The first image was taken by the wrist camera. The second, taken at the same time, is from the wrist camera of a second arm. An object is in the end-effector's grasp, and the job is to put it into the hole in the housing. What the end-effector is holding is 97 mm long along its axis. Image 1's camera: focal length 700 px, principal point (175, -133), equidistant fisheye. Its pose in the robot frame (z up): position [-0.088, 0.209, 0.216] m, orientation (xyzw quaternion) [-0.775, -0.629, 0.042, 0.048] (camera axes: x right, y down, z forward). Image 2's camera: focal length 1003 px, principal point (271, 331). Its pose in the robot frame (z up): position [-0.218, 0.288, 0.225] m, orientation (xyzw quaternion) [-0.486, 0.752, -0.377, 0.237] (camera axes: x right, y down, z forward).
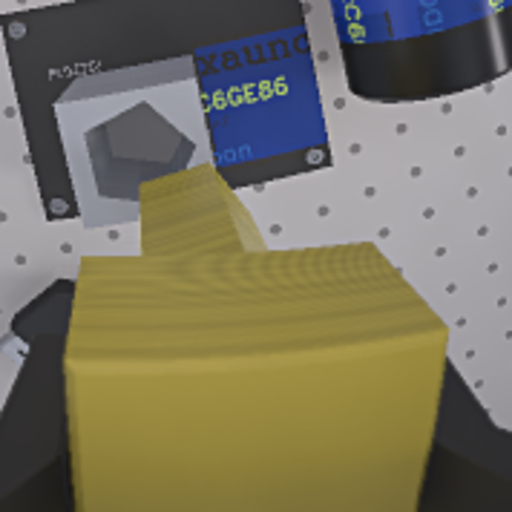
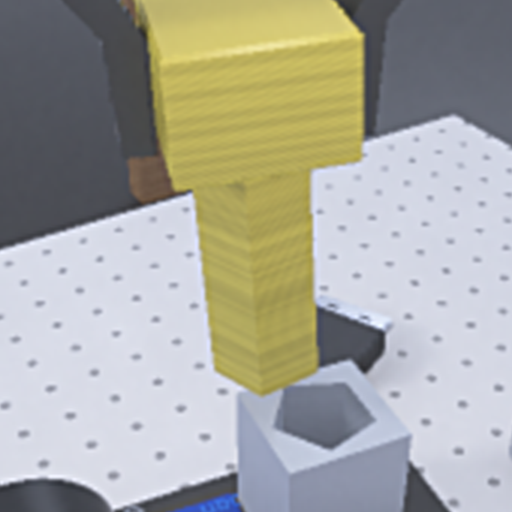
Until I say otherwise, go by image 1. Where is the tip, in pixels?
(189, 216)

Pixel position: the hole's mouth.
(138, 157)

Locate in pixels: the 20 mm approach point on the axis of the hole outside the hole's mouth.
(133, 181)

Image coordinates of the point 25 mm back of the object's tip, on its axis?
(199, 258)

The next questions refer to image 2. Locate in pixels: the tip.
(267, 361)

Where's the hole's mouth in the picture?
(322, 413)

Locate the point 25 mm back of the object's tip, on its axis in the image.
(261, 285)

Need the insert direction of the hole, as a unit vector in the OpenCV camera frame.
[-0.01, 0.80, 0.60]

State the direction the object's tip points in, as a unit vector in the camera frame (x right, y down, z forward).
[0.05, 0.79, 0.61]

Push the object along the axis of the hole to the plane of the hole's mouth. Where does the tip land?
(266, 390)

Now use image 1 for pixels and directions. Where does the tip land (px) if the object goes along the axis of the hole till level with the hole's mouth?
(189, 201)

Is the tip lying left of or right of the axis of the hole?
right

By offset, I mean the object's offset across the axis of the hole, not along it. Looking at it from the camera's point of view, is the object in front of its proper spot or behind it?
behind

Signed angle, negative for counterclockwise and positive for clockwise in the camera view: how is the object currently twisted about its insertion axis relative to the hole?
12°

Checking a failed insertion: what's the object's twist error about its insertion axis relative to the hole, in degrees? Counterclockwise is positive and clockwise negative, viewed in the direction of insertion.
-12°

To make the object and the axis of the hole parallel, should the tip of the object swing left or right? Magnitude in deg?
4 degrees right

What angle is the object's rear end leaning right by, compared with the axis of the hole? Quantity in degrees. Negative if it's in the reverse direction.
4
